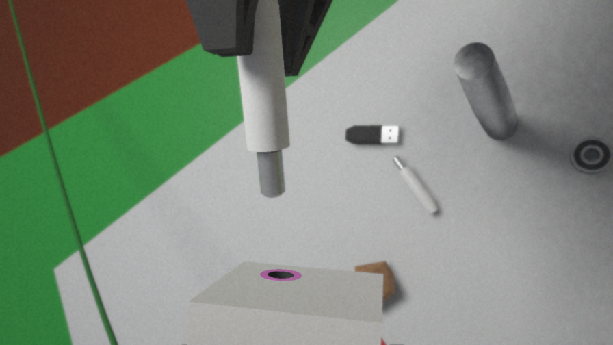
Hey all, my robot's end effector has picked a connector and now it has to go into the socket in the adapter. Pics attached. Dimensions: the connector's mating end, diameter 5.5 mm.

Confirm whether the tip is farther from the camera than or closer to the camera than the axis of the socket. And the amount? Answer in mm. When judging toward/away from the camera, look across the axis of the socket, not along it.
farther, 0.7 mm

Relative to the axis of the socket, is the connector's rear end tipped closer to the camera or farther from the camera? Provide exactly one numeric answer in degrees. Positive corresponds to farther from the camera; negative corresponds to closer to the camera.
-14

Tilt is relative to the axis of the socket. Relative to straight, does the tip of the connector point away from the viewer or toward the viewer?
away
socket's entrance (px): [280, 274]
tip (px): [273, 194]
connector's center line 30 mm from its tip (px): [260, 55]
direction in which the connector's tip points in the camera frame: [0.07, 0.96, 0.29]
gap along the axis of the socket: 17.8 mm
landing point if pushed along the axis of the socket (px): [270, 273]
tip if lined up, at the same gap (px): [284, 195]
